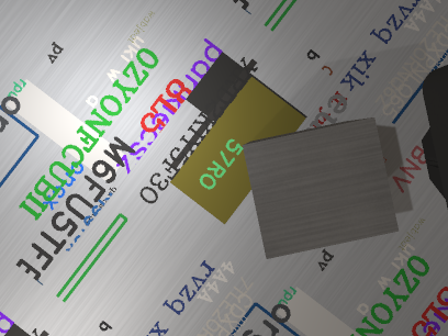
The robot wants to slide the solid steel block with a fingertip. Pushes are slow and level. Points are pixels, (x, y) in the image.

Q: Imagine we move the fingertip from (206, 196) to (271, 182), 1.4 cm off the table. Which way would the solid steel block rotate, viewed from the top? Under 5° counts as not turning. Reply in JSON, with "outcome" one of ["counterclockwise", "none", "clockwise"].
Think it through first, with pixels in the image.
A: In the image, it goes mostly right.
The center of mass is at (312, 178). Projected to the push's height, it's at (309, 174).
The push's line passes through the center of mass.
Pushing right, through the center of mass, slides it with almost no turn.
Answer: {"outcome": "none"}
